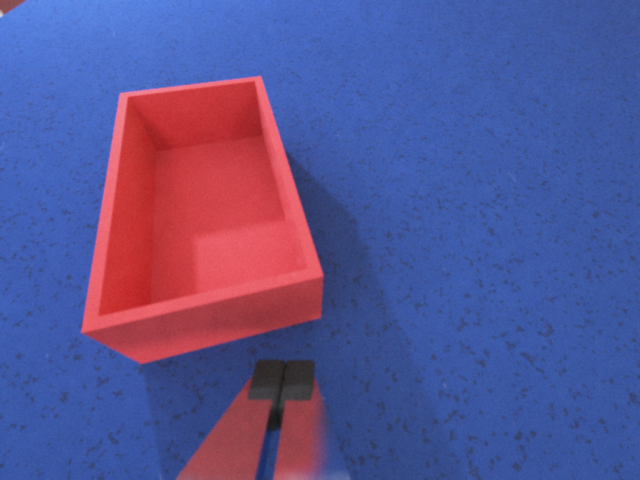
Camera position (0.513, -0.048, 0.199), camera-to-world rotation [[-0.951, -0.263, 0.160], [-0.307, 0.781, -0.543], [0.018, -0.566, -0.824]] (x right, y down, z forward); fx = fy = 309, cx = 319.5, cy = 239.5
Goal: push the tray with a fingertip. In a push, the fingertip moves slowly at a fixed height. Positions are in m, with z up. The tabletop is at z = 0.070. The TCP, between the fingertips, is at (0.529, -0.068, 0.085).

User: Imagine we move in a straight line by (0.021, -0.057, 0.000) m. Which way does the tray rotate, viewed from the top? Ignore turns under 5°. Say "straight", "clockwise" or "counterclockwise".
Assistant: counterclockwise

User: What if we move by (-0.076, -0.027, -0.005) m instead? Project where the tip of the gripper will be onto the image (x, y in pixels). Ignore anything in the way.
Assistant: (507, 365)

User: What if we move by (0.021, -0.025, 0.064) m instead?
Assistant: (220, 165)

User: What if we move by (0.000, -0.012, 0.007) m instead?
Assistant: (296, 331)

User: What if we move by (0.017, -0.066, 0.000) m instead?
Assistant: (303, 216)

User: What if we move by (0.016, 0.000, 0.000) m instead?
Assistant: (242, 355)

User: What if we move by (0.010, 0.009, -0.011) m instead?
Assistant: (252, 391)
